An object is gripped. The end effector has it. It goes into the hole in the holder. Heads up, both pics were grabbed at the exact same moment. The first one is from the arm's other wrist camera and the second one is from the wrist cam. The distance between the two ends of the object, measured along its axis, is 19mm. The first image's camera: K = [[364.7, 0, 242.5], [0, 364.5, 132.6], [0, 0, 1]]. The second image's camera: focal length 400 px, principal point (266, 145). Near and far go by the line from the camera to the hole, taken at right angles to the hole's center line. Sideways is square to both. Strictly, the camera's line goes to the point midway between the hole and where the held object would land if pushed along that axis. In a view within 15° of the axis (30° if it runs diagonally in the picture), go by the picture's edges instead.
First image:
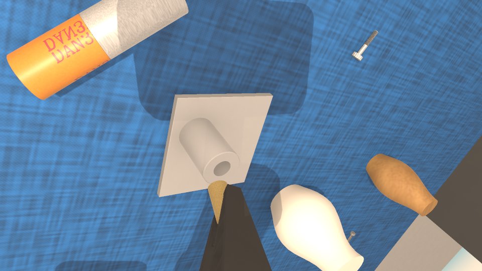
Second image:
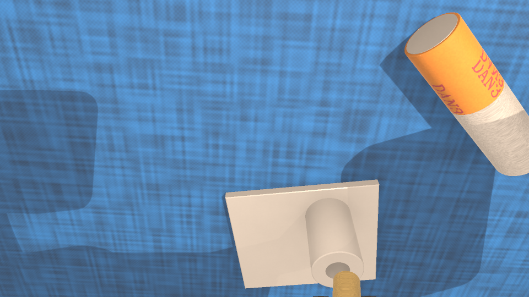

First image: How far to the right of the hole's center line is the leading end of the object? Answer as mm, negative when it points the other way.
-7.1
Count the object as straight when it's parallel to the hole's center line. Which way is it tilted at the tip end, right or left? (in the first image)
right
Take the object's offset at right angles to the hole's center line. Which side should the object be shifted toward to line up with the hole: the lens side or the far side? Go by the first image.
the far side
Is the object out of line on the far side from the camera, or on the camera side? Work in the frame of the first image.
On the camera side, 7.5 mm.
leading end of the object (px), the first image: (217, 186)
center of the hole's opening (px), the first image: (222, 168)
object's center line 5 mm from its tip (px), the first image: (220, 195)
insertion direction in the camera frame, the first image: [-0.49, -0.55, 0.67]
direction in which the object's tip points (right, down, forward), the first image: [-0.28, -0.67, 0.68]
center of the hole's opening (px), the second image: (337, 270)
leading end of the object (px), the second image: (346, 281)
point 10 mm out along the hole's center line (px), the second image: (341, 291)
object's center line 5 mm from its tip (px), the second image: (346, 291)
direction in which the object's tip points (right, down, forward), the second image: [0.18, -0.36, 0.91]
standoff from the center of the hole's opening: 14.0 mm
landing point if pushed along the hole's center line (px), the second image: (340, 252)
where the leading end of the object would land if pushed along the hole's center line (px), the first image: (205, 168)
